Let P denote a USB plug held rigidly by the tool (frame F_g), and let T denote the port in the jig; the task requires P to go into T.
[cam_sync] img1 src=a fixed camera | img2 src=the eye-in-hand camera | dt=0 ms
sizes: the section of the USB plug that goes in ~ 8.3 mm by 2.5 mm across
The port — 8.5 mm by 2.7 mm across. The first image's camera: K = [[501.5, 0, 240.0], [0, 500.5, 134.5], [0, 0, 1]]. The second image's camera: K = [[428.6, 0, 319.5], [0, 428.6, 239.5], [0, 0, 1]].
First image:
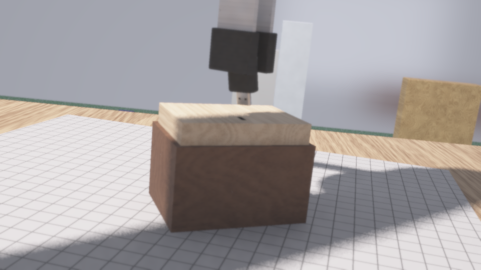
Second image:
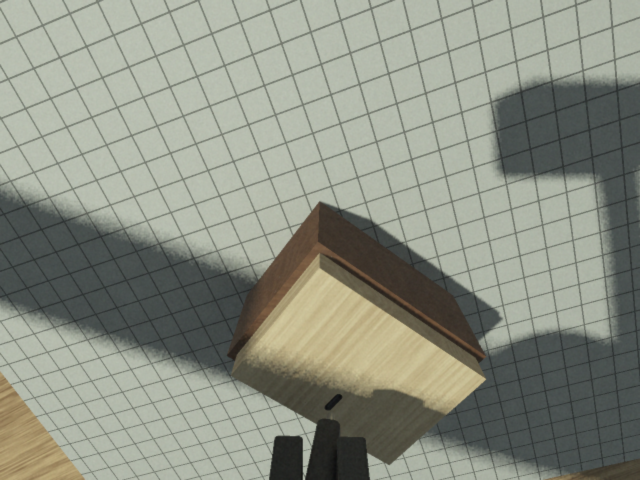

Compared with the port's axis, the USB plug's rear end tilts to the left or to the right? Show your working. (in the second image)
Tip at (331, 422)
20 mm back along its center line: (322, 471)
If it were straight, that would be at (332, 476)
The difference has a component of 9.2 px to the left
At about 3.53 px/mm, that's 9.2 / 3.53 = 2.6 mm
Its rear end leans asin(2.6 / 20) = 7° that way, so its tip points to the right
Answer: left
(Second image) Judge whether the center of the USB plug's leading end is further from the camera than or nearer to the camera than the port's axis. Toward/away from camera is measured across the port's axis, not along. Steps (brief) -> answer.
The second image: tip at (331, 422), port at (333, 402)
The first image: tip at (244, 104), port at (241, 118)
Let g be the gap along the axis, d the offset away from the second image's camera, and s the offset to the right in the second image
s ≈ -0.9 mm
In the second image it looks 6.0 mm out along the axis: 0.69 g + 0.73 d = 6.0
In the first image it looks 7.0 mm out along the axis: 0.98 g - 0.1 d + 0.17 s = 7.0
Solving: g = 7.4 mm, d = 1.2 mm
Answer: further
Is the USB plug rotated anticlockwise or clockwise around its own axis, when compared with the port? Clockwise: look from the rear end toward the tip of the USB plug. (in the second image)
anticlockwise
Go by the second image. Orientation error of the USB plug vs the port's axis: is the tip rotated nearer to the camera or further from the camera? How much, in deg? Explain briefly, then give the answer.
If it were straight, the USB plug would be seen about 46° from end-on
It's seen about 41° from end-on
Its rear end leans 46 - 41 = 5° nearer to the camera, so its tip points further from the camera
Answer: further, 5 deg
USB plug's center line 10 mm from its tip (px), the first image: (243, 85)
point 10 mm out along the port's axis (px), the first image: (243, 99)
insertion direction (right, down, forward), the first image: [-0.09, 0.97, 0.23]
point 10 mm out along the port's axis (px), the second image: (333, 425)
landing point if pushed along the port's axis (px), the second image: (330, 405)
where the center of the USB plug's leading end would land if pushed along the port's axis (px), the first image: (242, 119)
